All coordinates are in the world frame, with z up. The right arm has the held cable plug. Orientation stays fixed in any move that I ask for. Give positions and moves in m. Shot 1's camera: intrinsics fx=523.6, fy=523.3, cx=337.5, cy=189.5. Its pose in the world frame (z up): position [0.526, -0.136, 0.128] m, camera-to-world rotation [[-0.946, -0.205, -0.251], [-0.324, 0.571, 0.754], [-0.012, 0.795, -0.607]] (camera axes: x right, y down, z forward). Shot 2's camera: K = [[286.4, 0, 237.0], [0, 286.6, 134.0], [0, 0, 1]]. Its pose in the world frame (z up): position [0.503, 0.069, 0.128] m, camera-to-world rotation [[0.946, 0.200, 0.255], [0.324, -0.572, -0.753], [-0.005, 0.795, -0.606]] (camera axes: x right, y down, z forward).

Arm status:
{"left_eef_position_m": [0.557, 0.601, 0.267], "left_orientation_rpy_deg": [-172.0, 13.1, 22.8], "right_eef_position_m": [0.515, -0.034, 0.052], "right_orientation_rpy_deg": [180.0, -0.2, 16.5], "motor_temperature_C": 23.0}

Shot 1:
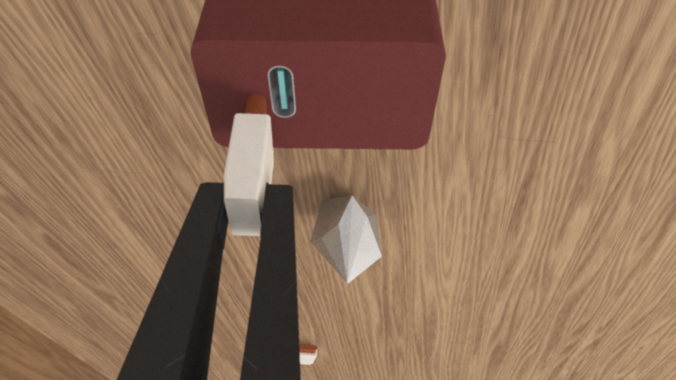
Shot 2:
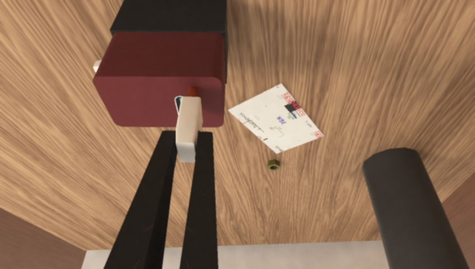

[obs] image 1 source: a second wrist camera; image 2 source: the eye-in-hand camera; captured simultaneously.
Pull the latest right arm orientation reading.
[180.0, -0.2, 16.5]
